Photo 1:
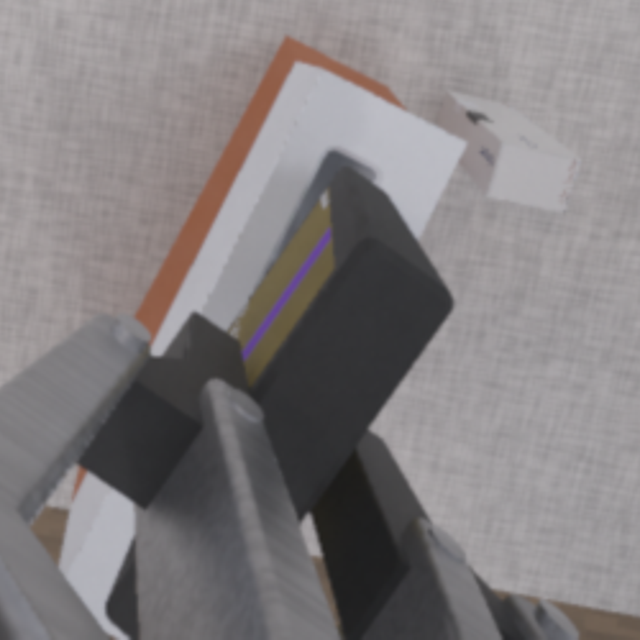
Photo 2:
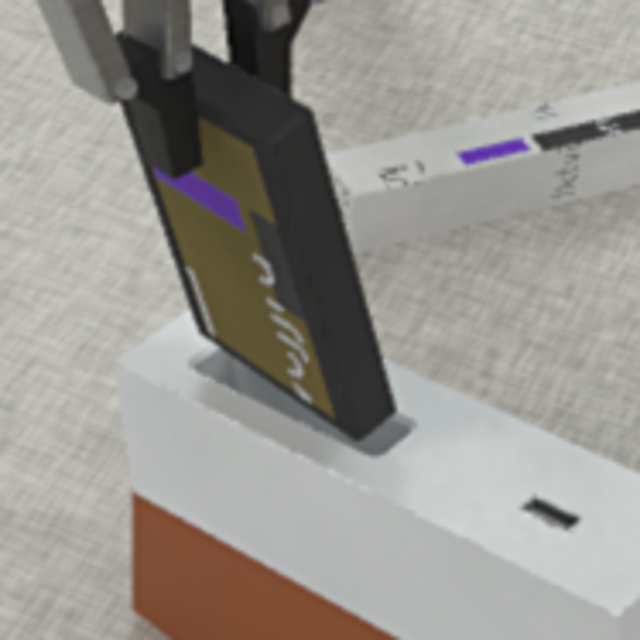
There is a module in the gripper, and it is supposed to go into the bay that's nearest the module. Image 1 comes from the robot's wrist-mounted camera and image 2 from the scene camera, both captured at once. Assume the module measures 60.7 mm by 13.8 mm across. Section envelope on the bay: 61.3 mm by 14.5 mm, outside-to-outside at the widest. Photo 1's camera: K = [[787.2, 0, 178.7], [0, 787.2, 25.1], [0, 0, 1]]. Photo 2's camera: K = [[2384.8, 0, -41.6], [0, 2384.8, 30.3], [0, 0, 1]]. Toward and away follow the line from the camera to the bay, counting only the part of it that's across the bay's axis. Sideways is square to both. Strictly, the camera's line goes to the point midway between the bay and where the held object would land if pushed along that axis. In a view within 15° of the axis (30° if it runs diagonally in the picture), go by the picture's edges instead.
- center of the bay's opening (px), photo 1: [301, 267]
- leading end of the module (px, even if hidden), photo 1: [297, 279]
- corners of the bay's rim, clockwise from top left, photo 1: [330, 147], [380, 173], [272, 387], [222, 361]
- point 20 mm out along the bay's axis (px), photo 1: [316, 293]
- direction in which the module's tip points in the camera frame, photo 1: [0.18, 0.08, 0.98]
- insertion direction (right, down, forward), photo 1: [-0.01, 0.00, 1.00]
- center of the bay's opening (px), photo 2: [298, 393]
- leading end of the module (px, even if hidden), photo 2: [294, 371]
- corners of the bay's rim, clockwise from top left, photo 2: [189, 363], [227, 336], [415, 424], [376, 455]
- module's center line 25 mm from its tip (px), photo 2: [272, 299]
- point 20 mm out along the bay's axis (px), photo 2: [291, 327]
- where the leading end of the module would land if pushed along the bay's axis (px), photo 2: [298, 399]
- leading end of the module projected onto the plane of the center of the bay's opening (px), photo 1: [291, 269]

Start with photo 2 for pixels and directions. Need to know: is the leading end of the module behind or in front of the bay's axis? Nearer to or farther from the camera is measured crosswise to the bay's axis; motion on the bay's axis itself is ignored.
in front

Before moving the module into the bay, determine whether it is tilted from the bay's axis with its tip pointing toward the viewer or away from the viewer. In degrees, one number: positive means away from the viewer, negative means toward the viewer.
+9

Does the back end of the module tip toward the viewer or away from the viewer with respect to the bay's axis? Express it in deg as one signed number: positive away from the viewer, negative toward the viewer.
-9

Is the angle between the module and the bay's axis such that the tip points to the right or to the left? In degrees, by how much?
8° right

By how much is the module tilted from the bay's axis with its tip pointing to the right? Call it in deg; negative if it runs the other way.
+8

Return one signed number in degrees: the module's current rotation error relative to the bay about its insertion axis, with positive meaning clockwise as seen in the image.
8

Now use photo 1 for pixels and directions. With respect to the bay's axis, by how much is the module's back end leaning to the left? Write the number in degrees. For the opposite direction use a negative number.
+8

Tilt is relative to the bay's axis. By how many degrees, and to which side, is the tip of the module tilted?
8° to the right
